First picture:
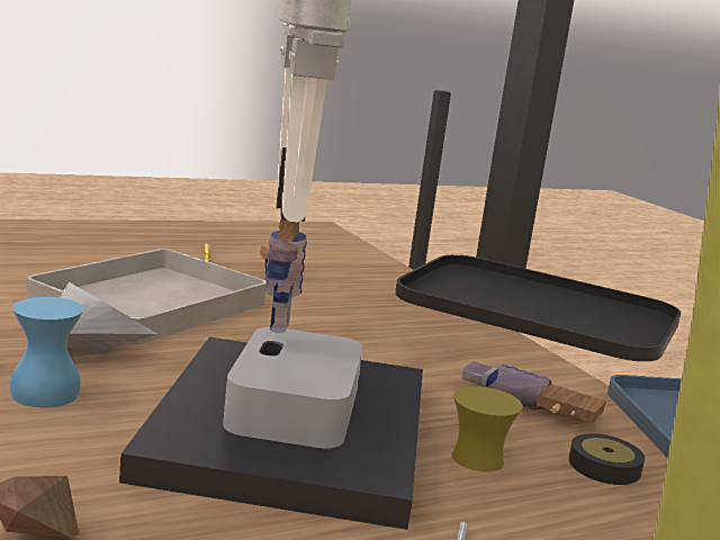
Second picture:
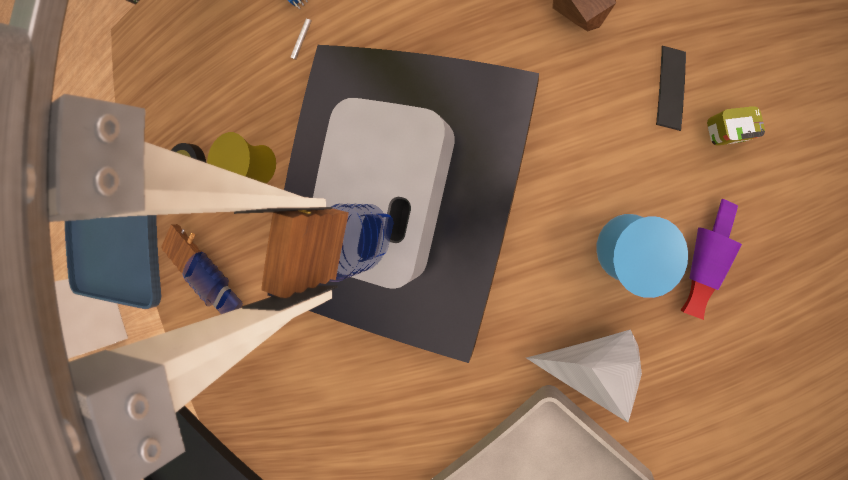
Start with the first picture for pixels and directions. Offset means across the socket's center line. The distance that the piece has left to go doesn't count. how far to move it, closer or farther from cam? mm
closer, 6.8 mm
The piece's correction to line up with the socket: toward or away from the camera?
Toward
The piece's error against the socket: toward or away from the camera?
Away
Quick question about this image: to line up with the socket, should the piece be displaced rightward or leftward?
It should be displaced leftward.
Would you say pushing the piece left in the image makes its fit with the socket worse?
No
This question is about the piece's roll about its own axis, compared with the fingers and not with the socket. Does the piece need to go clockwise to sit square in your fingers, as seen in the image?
No
